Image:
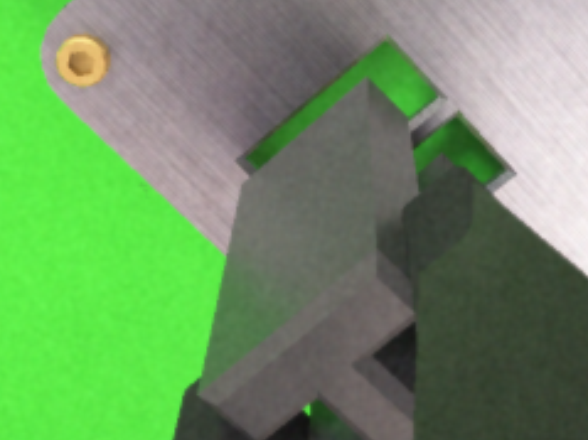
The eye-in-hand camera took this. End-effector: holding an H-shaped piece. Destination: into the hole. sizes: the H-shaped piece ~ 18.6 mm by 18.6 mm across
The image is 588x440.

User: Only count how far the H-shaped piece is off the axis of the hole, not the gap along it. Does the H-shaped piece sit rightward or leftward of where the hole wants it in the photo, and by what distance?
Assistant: Leftward, 2 mm
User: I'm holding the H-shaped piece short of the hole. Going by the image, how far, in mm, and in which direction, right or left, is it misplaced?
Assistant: 2 mm, left
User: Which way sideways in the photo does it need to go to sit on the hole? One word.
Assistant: right
